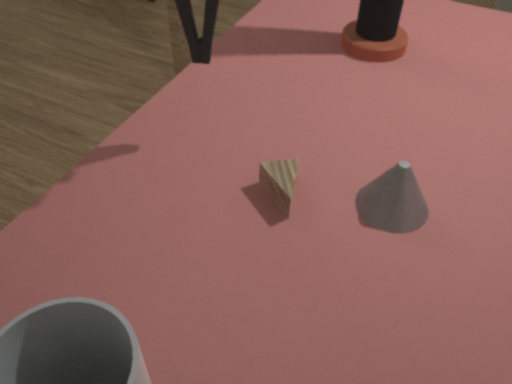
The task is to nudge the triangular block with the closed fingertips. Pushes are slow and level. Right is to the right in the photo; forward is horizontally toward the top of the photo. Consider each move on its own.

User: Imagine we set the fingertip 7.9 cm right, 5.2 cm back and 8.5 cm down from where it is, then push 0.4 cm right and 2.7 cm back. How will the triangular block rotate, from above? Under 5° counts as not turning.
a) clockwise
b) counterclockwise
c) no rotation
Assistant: a

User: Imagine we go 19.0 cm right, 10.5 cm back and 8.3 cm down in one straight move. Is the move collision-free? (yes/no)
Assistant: no

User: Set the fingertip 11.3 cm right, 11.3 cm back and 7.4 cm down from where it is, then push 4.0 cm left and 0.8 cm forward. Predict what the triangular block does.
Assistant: It slides, and turns clockwise by about 45° (seen from above).

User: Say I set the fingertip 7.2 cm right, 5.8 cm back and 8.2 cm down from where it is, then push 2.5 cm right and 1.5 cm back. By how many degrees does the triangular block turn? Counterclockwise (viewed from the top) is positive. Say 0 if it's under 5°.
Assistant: -27

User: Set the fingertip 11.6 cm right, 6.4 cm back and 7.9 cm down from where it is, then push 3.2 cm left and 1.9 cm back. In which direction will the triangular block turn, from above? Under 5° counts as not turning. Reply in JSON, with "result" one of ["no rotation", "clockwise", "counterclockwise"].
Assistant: {"result": "counterclockwise"}

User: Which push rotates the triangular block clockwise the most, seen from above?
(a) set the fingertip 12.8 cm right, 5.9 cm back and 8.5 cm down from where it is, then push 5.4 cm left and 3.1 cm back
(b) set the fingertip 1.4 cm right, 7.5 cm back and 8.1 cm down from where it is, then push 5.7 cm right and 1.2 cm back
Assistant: (b)

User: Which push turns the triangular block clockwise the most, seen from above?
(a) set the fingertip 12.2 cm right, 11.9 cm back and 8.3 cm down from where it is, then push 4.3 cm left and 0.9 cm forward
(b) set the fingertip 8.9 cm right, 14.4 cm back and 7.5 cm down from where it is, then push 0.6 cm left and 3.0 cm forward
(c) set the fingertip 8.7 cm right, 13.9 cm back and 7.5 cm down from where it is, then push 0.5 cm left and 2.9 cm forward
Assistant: (a)
